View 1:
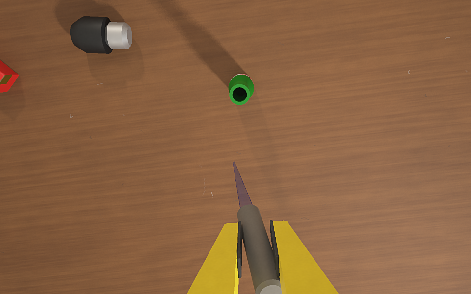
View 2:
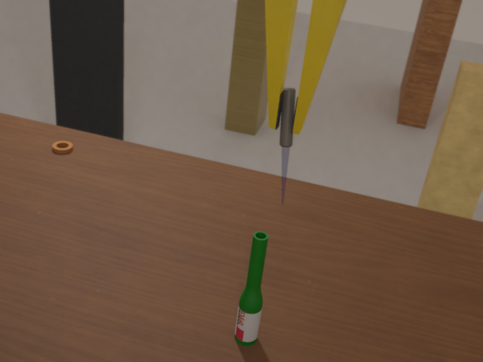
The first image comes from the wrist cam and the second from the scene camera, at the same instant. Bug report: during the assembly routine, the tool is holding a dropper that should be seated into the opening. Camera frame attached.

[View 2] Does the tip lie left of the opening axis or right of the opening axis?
right
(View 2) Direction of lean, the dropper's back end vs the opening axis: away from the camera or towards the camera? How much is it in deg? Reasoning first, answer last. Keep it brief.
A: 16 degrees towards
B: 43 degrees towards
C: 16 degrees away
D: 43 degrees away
If it were straight, the dropper would be seen about 58° from end-on
It's seen about 74° from end-on
Its back end leans 74 - 58 = 16° away from the camera, so its tip points towards the camera
Answer: C
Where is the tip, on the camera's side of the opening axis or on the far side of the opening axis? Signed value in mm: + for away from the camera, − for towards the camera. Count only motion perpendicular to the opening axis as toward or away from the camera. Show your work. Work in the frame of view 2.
Tip at [282, 203], opening at [260, 235]
Gap along the axis ≈ 7.3 mm
Pushed straight in, it lands at [280, 213]
Its miss has a component of 25.0 px away from the camera
Scale that way ≈ 0.89 px/mm
Offset = 25.0 / 0.89 = 28.1 mm
Answer: 28.1
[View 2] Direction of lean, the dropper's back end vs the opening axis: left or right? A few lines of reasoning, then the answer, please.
Tip at [282, 203]
50 mm back along its center line: [286, 126]
If it were straight, that would be at [294, 134]
The difference has a component of 8.0 px left
At about 1.64 px/mm, that's 8.0 / 1.64 = 4.9 mm
Its back end leans asin(4.9 / 50) = 6° that way, so its tip points right
Answer: left
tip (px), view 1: [233, 162]
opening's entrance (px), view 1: [239, 94]
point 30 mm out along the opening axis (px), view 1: [238, 100]
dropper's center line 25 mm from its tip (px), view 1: [242, 193]
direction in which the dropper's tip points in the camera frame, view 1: [-0.14, -0.44, 0.89]
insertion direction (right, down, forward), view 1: [0.02, -0.22, 0.98]
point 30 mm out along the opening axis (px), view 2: [267, 193]
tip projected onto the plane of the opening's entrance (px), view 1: [234, 158]
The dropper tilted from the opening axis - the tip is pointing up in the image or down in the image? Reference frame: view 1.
up
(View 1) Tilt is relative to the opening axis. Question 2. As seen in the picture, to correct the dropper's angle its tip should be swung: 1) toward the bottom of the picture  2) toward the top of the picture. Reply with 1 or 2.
1
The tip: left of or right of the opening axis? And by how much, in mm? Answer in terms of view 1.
2.4 mm left
